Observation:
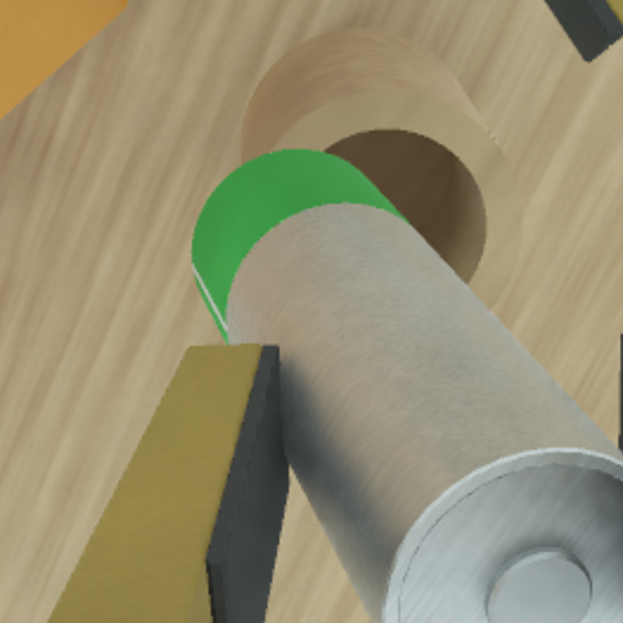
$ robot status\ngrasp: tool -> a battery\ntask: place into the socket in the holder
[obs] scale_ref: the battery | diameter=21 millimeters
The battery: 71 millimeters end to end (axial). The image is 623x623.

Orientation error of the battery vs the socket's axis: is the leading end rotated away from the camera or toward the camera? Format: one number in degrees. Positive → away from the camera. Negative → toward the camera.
-4
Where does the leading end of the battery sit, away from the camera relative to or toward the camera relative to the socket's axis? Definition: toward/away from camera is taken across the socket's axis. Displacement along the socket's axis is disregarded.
toward
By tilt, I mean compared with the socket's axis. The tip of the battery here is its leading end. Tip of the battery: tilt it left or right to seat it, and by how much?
Right by 10°
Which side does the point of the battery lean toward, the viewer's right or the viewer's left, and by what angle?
The viewer's left, 10°
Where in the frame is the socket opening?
[386, 230]
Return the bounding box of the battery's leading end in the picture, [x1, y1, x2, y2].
[191, 148, 390, 344]
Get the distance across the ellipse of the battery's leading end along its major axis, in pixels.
205 px
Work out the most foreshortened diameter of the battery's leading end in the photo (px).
191 px
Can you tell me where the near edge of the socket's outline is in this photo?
[363, 131]
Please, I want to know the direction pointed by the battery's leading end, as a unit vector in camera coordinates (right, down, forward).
[-0.31, -0.47, 0.83]
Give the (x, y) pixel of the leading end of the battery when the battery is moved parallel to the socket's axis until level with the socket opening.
[285, 198]
